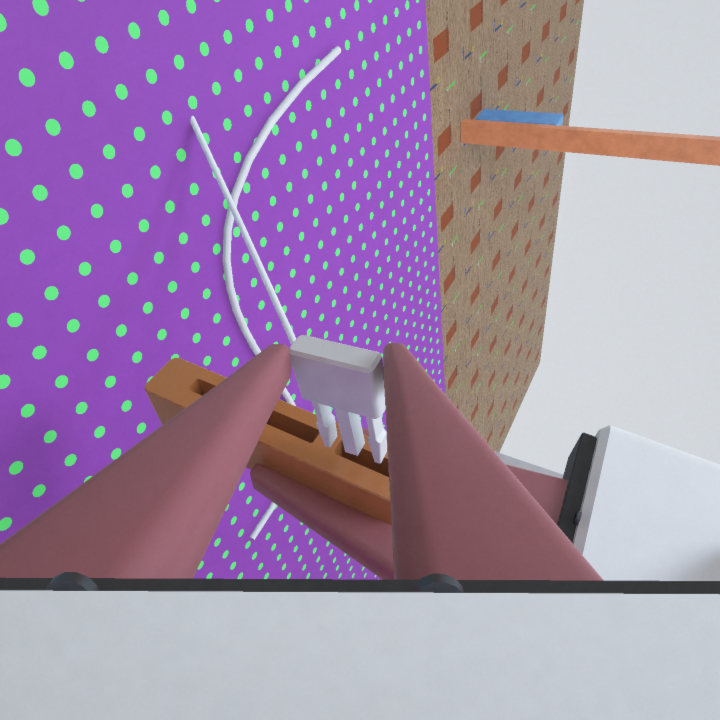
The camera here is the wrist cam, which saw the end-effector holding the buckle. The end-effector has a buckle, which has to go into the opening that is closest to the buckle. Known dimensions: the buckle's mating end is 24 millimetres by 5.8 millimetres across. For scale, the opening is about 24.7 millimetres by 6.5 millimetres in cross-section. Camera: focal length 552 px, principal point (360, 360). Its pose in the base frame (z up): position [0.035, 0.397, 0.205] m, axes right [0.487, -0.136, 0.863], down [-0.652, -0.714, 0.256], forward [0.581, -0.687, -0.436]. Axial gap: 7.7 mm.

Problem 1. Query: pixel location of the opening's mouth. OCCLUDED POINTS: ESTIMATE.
(367, 459)

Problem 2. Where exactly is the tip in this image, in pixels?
(355, 448)

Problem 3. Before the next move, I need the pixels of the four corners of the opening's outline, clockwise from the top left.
(341, 439), (403, 465), (395, 480), (332, 452)

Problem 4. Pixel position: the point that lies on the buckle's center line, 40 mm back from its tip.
(336, 365)

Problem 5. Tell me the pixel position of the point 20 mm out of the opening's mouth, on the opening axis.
(366, 425)

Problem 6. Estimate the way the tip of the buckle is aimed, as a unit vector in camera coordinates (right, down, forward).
[0.13, 0.72, 0.68]

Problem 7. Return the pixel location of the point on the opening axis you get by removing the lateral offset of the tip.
(367, 446)

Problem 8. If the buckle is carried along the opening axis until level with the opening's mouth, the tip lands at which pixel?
(356, 460)

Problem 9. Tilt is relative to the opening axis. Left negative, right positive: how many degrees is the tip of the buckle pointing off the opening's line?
6°

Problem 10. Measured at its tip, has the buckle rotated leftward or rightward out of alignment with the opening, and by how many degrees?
Rightward, 6°

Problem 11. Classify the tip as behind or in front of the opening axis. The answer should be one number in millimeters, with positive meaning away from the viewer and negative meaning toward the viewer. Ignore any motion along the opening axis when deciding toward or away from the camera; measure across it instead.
-0.3

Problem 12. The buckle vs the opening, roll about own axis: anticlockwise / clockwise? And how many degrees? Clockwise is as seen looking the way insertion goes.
Anticlockwise, 2 deg

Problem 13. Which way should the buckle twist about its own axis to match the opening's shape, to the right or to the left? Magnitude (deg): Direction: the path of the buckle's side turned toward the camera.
Left, 2 deg

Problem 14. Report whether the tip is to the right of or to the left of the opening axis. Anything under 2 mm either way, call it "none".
Left

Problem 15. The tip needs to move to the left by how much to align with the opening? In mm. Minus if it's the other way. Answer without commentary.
-4.1

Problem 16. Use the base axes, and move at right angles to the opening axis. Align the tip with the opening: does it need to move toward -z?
No

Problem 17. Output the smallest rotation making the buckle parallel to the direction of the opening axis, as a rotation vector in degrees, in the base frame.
[7, 0, 0]

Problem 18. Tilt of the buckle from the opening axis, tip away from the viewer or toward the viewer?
Toward

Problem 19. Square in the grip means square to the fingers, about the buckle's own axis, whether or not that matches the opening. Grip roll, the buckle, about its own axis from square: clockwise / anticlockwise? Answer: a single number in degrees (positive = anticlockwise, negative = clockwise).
-25

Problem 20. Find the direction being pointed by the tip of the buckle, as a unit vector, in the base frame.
[-0.01, -1.00, 0.00]
